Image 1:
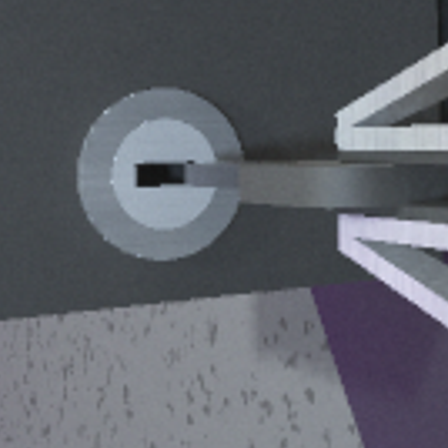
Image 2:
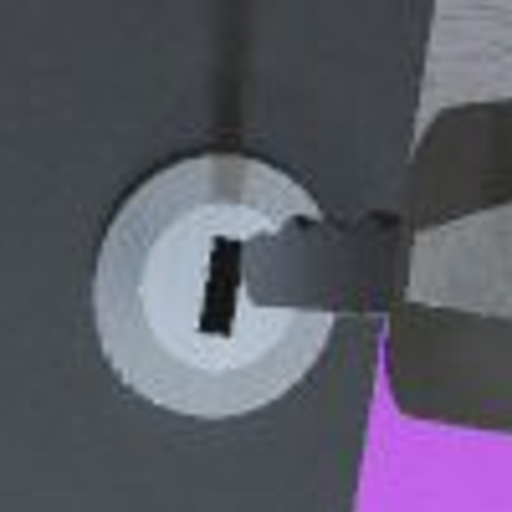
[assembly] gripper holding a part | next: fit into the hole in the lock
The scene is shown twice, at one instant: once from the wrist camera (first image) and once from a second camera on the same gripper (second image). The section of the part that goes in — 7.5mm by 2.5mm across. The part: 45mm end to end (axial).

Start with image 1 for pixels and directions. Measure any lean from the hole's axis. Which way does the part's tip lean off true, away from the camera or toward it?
Toward

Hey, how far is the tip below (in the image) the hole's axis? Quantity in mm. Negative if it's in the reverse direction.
-0.3

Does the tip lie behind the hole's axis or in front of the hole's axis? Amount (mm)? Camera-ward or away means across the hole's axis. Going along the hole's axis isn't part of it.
behind, 2.6 mm

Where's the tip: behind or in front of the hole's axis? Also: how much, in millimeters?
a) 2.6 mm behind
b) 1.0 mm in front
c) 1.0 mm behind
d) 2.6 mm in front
a
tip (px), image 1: (203, 173)
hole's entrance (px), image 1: (166, 174)
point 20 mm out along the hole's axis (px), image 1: (234, 177)
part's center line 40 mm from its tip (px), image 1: (397, 181)
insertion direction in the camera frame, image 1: [-0.54, 0.01, 0.84]
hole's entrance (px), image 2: (222, 286)
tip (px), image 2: (255, 258)
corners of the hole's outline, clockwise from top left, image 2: (213, 234), (247, 240), (231, 337), (197, 333)
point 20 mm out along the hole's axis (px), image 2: (338, 306)
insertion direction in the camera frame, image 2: [-0.57, -0.03, 0.82]
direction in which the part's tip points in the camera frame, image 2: [-0.58, 0.01, 0.82]
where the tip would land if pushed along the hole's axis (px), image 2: (226, 254)
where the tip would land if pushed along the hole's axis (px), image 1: (186, 172)
